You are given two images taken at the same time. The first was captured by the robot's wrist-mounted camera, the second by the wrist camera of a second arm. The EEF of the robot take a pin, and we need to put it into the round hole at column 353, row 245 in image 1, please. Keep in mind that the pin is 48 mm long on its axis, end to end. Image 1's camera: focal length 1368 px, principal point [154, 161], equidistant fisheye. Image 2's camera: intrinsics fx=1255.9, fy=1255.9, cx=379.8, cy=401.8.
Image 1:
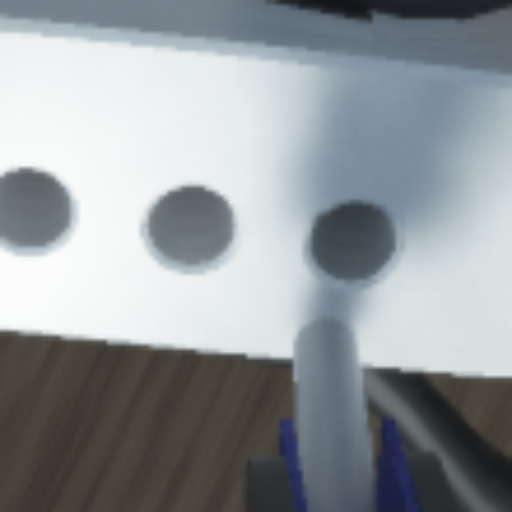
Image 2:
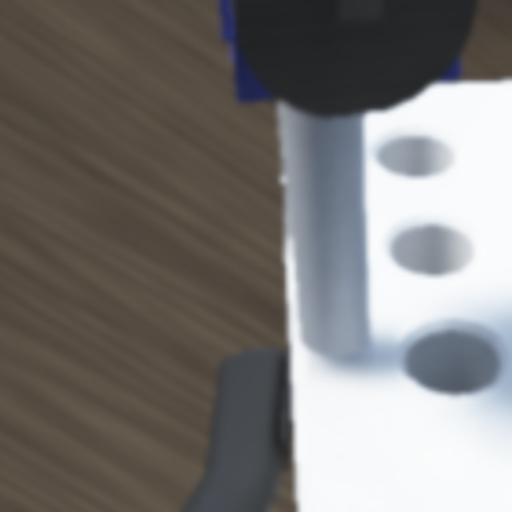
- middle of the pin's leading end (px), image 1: [325, 347]
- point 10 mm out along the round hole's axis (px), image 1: [365, 294]
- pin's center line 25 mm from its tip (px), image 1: [338, 499]
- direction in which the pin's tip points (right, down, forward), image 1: [0.06, -0.42, 0.90]
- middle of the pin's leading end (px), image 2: [335, 332]
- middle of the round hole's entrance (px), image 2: [453, 356]
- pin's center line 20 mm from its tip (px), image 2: [323, 141]
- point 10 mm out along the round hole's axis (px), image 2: [458, 272]
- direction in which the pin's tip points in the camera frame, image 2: [0.02, 0.73, 0.69]
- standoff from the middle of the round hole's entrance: 2.5 mm
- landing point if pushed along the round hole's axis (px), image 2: [336, 352]
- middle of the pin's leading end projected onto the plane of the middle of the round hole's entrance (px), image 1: [323, 334]
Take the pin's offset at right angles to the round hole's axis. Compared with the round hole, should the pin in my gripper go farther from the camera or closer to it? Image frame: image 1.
It should go closer to the camera.
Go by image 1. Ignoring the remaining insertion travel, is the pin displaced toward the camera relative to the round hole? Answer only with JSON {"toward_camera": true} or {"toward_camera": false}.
{"toward_camera": false}
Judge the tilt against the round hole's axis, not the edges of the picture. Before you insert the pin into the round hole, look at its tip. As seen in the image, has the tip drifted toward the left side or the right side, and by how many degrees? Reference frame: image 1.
The right side, 2 degrees
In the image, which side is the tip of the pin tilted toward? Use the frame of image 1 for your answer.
Right
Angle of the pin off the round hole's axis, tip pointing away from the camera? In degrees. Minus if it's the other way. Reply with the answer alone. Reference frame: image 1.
0
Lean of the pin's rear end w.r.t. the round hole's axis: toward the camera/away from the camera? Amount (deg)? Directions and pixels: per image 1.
0°
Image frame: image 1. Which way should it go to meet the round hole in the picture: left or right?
Right
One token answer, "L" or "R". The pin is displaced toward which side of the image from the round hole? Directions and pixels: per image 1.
L
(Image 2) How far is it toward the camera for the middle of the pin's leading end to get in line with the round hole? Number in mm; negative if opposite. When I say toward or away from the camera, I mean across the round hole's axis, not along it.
0.3
